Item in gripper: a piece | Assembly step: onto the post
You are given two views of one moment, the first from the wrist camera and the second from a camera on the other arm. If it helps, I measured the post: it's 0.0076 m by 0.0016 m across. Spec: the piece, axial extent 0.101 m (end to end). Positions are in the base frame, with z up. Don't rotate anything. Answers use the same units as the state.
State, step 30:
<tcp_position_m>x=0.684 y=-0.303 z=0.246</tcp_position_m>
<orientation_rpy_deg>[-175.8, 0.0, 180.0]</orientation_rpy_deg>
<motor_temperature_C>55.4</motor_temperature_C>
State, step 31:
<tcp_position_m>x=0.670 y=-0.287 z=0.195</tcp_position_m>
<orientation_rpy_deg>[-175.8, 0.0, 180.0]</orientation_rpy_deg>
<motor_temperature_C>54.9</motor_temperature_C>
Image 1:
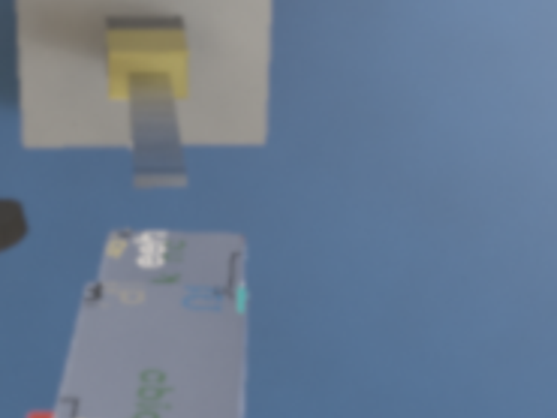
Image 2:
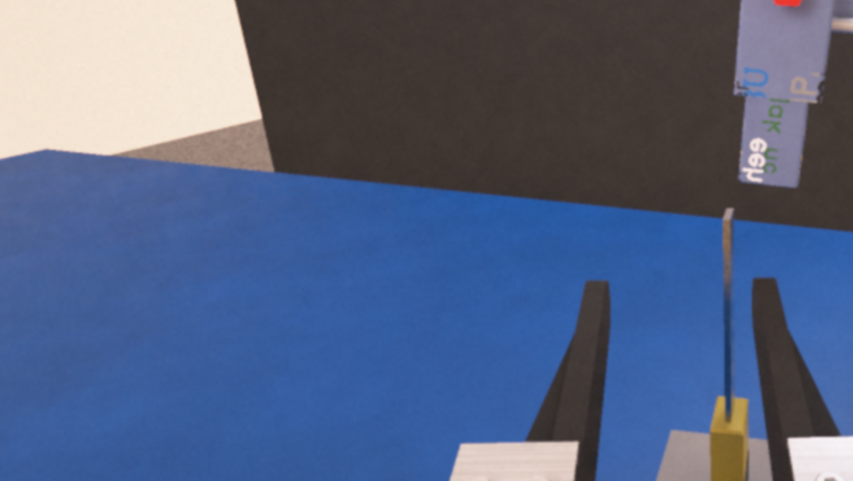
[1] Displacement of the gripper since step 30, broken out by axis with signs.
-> x=-0.014 y=0.016 z=-0.051
